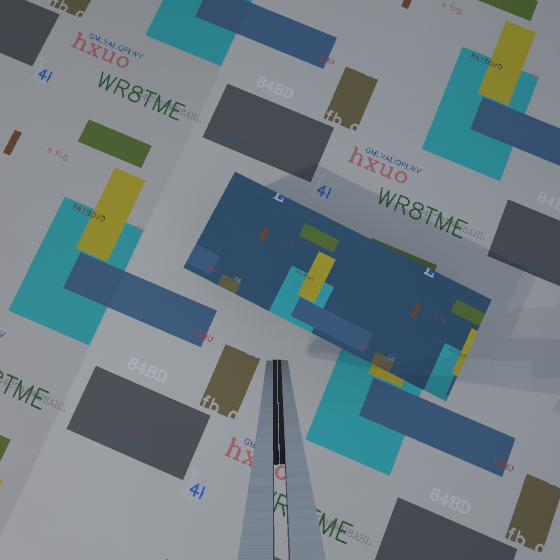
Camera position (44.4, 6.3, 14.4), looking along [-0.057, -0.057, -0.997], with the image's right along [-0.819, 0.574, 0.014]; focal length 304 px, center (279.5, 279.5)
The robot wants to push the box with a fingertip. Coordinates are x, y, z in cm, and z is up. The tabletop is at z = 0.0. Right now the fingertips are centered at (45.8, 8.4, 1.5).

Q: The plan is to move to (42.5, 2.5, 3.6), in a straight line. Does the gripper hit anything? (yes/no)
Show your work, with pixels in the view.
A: Path of the gripper's tip: (277, 365) to (258, 188)
Height above the table: 1.5 cm to 3.6 cm
After 1.9 cm, a finger hits the box at (282, 316).
Answer: yes

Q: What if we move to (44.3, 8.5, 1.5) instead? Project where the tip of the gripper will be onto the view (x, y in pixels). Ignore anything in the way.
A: (307, 345)

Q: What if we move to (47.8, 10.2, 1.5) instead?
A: (261, 429)

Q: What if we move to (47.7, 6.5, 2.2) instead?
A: (210, 357)

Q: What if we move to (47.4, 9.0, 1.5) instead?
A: (254, 401)
